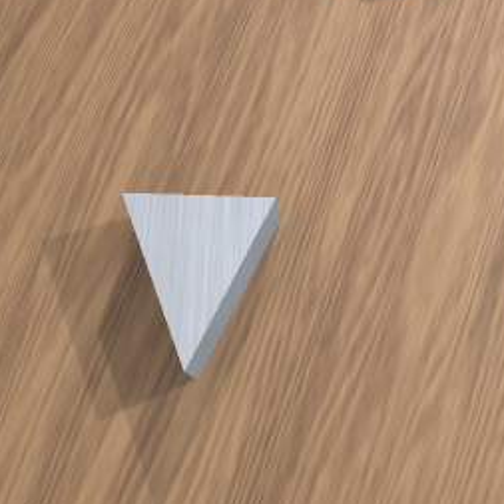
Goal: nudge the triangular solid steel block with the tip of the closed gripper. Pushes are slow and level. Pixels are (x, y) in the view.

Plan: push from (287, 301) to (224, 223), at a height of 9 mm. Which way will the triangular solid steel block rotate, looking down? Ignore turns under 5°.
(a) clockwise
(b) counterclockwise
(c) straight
b
